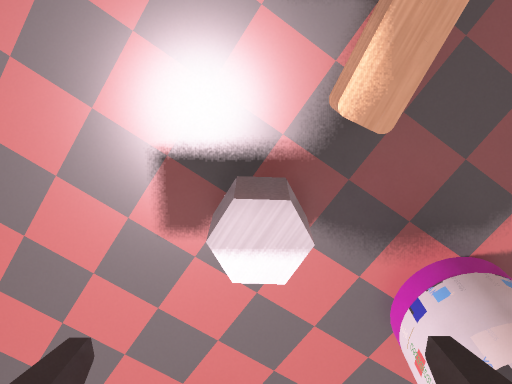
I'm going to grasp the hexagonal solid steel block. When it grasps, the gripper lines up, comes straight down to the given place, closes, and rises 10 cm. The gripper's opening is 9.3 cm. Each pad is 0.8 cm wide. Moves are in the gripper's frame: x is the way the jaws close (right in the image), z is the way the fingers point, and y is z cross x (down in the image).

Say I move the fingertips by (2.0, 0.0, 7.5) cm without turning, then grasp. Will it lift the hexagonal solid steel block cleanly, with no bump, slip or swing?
Yes.

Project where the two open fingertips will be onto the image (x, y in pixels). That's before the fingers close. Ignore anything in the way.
(201, 227) and (403, 226)

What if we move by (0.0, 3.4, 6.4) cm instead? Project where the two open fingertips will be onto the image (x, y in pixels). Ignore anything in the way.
(158, 306) and (359, 305)

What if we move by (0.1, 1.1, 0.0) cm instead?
(101, 377) and (423, 376)

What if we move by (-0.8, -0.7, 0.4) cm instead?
(65, 315) and (393, 313)

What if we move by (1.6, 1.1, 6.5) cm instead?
(189, 261) and (398, 260)

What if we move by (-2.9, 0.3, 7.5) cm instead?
(94, 235) and (296, 234)

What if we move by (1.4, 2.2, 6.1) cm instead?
(186, 286) and (395, 285)
